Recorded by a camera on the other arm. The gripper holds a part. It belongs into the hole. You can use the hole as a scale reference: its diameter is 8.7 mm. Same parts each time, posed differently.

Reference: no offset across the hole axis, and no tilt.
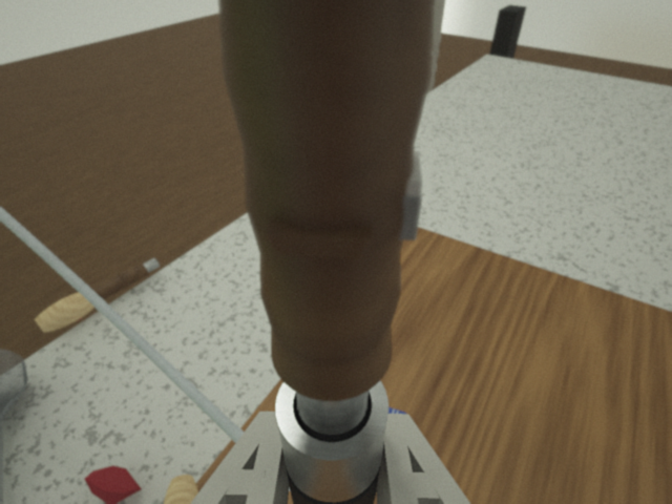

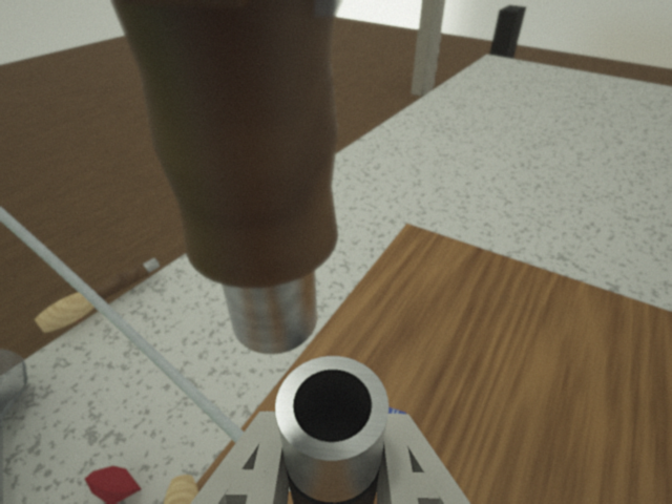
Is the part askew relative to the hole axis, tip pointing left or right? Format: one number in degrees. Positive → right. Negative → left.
0
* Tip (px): (275, 321)
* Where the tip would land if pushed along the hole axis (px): (286, 397)

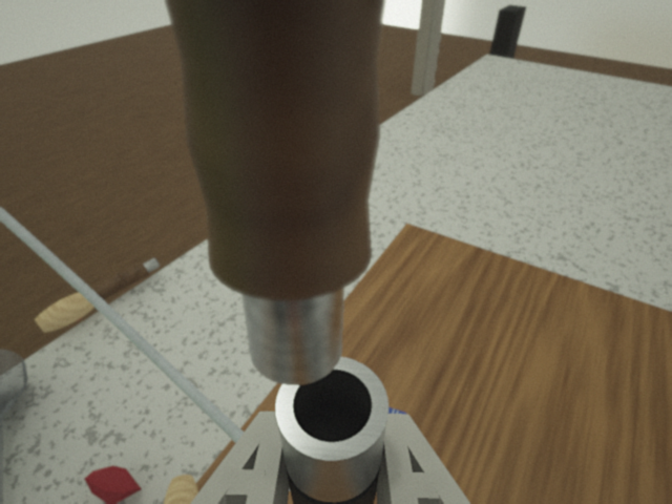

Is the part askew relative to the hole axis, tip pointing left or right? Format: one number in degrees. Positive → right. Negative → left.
-1
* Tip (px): (296, 350)
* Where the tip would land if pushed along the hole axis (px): (304, 428)

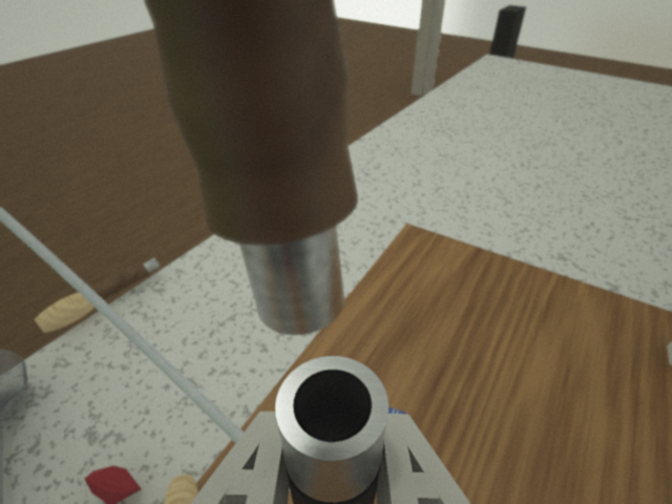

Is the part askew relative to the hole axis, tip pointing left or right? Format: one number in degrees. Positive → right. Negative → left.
5
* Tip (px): (301, 305)
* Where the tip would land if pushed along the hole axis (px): (309, 397)
